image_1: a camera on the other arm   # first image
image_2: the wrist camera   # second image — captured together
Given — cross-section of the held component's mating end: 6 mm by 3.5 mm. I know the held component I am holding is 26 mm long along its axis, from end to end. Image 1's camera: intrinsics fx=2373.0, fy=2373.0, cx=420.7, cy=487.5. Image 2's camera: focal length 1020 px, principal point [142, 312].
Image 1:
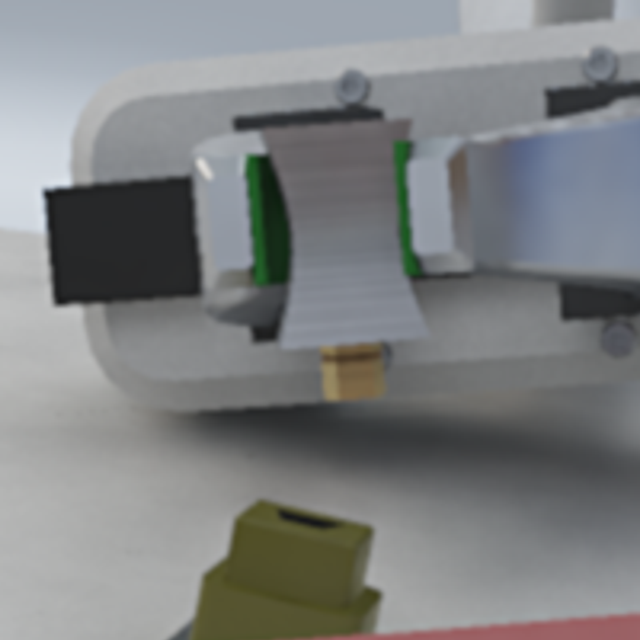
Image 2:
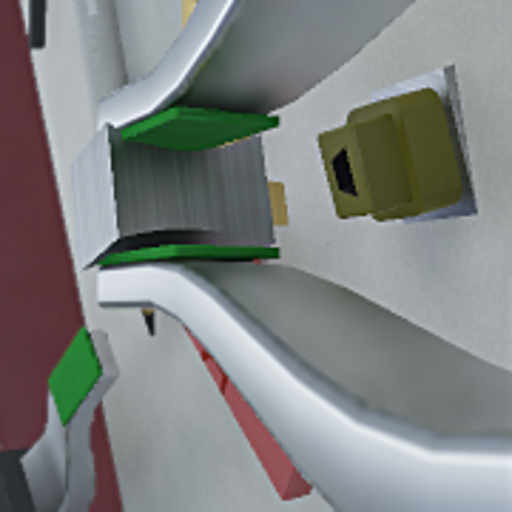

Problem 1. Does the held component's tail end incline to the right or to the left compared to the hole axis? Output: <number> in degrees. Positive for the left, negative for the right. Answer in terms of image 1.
16

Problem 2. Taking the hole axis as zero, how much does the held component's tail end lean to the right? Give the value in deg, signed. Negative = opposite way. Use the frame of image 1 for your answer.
-16

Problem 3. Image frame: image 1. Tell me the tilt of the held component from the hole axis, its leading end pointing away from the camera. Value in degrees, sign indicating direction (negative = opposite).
-7

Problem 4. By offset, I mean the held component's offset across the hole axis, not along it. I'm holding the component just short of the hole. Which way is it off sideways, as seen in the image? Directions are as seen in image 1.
Right.

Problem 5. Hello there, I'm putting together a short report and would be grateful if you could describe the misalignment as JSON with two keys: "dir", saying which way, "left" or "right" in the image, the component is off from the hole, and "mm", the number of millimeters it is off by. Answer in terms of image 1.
{"dir": "right", "mm": 2}

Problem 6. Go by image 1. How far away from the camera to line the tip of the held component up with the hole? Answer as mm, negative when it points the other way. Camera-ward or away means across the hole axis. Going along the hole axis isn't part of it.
-3
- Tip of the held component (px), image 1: [356, 398]
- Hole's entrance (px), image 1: [306, 520]
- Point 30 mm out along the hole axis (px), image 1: [366, 215]
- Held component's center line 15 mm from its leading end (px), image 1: [343, 242]
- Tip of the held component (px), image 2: [279, 208]
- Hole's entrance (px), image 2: [343, 173]
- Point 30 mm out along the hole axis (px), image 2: [144, 231]
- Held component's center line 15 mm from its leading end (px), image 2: [175, 203]
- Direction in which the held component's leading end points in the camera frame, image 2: [0.92, 0.00, 0.40]
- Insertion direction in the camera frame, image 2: [0.90, -0.29, 0.32]
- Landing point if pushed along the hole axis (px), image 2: [358, 185]
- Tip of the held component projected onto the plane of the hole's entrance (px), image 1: [332, 519]

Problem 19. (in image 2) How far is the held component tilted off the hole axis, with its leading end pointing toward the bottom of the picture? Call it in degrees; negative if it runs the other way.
17

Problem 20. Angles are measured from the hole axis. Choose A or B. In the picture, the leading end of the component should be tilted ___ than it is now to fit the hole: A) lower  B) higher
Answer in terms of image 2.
B
